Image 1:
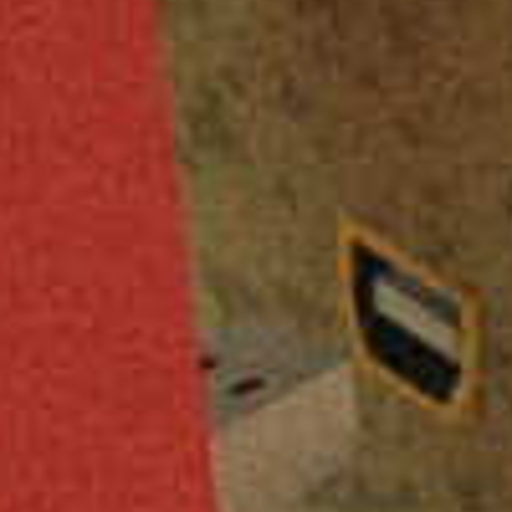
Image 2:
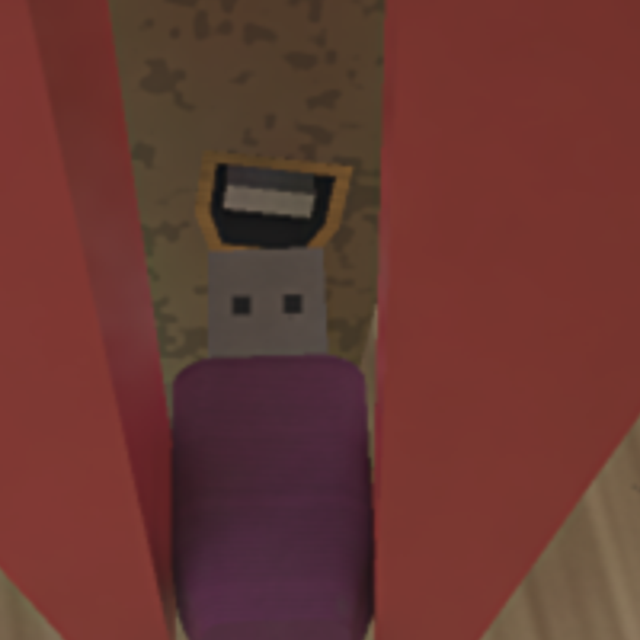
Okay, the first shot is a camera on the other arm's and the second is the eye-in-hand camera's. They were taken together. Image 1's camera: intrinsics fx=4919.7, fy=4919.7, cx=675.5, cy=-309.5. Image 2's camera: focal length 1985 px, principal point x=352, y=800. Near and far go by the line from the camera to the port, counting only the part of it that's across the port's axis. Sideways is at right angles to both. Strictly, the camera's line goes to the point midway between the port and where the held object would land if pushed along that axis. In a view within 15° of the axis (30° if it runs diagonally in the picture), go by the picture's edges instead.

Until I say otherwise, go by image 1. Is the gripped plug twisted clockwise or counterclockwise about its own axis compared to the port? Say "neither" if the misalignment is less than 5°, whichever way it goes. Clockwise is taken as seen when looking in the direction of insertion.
counterclockwise
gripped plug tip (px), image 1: x=308, y=390
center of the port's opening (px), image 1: x=406, y=327
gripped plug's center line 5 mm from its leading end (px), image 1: x=240, y=429
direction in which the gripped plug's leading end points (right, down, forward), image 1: [0.68, -0.32, 0.66]
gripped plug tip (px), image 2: x=267, y=286
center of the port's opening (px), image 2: x=269, y=209
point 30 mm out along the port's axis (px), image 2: x=272, y=545
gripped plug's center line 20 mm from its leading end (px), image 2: x=272, y=500
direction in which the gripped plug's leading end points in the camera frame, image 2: [-0.04, -0.84, 0.54]
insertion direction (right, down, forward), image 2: [-0.03, -0.88, 0.48]
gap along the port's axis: 7 mm
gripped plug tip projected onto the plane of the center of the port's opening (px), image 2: x=266, y=211
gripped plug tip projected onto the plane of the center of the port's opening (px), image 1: x=405, y=329
